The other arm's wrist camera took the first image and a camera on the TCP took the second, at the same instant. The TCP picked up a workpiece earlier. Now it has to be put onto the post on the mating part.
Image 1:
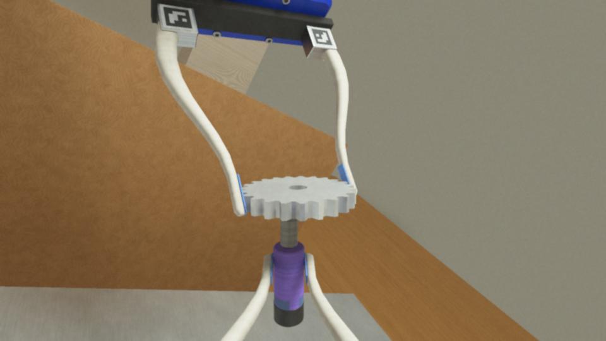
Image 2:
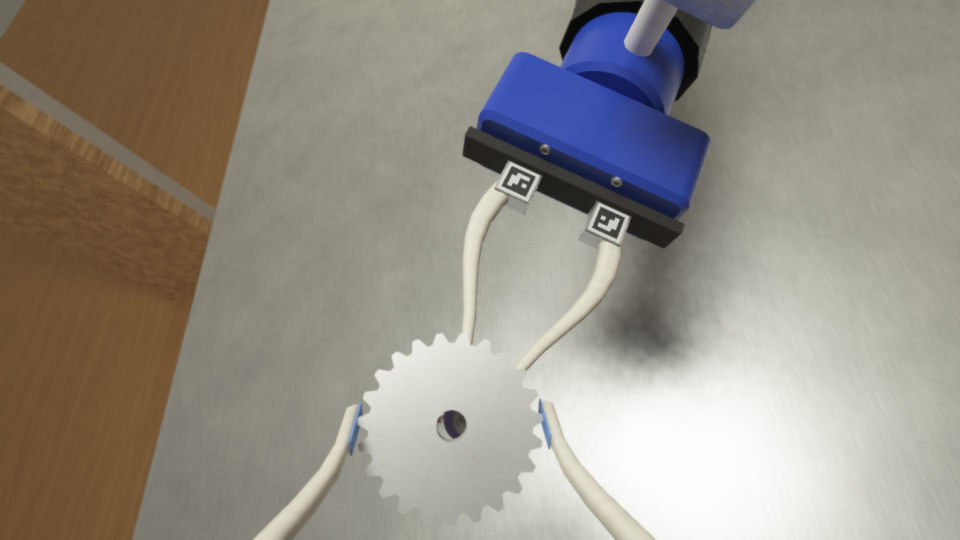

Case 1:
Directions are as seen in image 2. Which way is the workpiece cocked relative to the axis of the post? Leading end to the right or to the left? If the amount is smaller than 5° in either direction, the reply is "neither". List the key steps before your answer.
Leading end at (451, 423)
10 mm back along its center line: (451, 426)
If it were straight, that would be at (451, 425)
The difference has a component of 0.0 px to the left
At about 3.36 px/mm, that's 0.0 / 3.36 = 0.0 mm
Its rear end leans asin(0.0 / 10) = 0° that way
Final answer: neither
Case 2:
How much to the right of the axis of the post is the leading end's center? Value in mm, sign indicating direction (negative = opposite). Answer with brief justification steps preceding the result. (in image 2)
Leading end at (451, 423), post at (466, 422)
Gap along the axis ≈ 6.7 mm
Pushed straight on, it lands at (451, 422)
Its miss has a component of 14.6 px to the left
Scale that way ≈ 3.01 px/mm
Offset = 14.6 / 3.01 = 4.9 mm
Final answer: -4.9
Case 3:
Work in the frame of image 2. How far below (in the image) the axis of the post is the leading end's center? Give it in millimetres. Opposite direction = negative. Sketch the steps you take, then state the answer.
Leading end at (451, 423), post at (466, 422)
Gap along the axis ≈ 6.7 mm
Pushed straight on, it lands at (451, 422)
Its miss has a component of 0.4 px toward the bottom of the picture
Scale that way ≈ 3.14 px/mm
Offset = 0.4 / 3.14 = 0.1 mm
Final answer: 0.1
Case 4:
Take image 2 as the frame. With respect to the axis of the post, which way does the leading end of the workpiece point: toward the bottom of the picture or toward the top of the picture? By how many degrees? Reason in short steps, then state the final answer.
Leading end at (451, 423)
10 mm back along its center line: (451, 426)
If it were straight, that would be at (451, 425)
The difference has a component of 1.6 px toward the bottom of the picture
At about 3.5 px/mm, that's 1.6 / 3.5 = 0.5 mm
Its rear end leans asin(0.5 / 10) = 3° that way, so its leading end points toward the top of the picture
Final answer: 3° up
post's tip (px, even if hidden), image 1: (289, 216)
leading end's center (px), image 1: (297, 201)
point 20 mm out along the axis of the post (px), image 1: (289, 176)
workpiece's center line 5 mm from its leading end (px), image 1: (297, 192)
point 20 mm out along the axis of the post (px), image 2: (468, 425)
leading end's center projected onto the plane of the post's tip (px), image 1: (297, 214)
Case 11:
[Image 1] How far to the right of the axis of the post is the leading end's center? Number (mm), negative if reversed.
4.3
